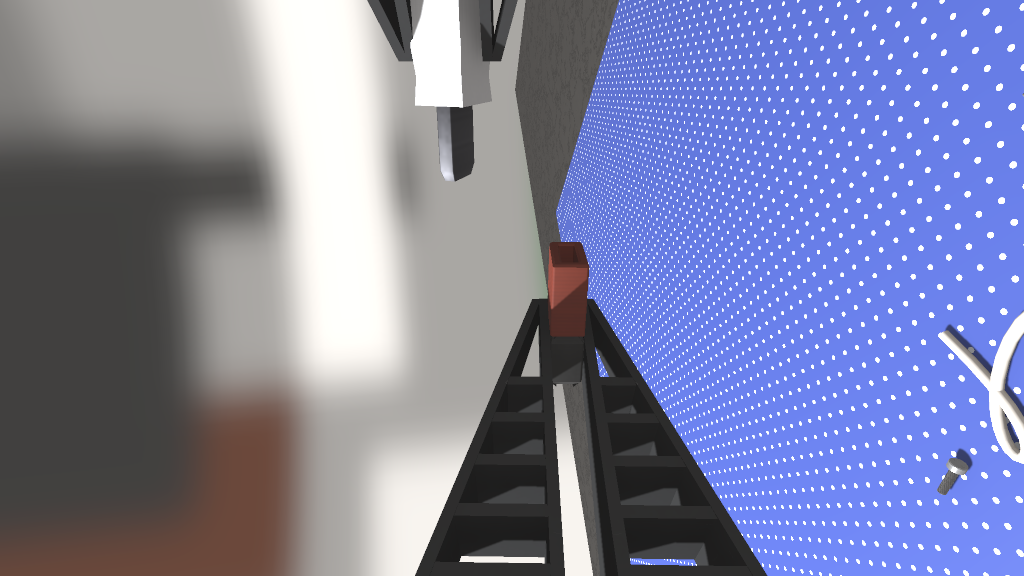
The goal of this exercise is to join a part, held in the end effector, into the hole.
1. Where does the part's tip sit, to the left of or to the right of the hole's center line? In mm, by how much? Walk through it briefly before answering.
Tip at (458, 177), hole at (568, 252)
Gap along the axis ≈ 11.4 mm
Pushed straight in, it lands at (461, 239)
Its miss has a component of 107.2 px to the left
Scale that way ≈ 5.65 px/mm
Offset = 107.2 / 5.65 = 19.0 mm
Answer: 19.0 mm left
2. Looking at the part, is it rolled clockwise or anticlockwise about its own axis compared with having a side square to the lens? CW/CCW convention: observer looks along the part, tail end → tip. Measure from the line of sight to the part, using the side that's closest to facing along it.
Clockwise
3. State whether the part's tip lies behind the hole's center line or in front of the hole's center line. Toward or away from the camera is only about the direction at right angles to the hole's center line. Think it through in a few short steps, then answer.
Tip at (458, 177), hole at (568, 252)
Gap along the axis ≈ 11.4 mm
Pushed straight in, it lands at (461, 239)
Its miss has a component of 13.4 px away from the viewer
Scale that way ≈ 1.94 px/mm
Offset = 13.4 / 1.94 = 6.9 mm
Answer: Behind
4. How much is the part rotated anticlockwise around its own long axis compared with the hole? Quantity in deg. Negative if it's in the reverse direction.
-20
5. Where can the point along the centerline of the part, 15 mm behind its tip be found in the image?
(454, 84)
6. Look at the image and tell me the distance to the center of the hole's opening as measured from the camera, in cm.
8.8 cm
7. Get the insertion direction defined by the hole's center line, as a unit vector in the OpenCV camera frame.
[0.00, 0.91, 0.42]
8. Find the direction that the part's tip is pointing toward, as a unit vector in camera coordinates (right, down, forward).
[0.00, 0.91, 0.42]
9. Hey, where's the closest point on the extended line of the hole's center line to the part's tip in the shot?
(571, 186)
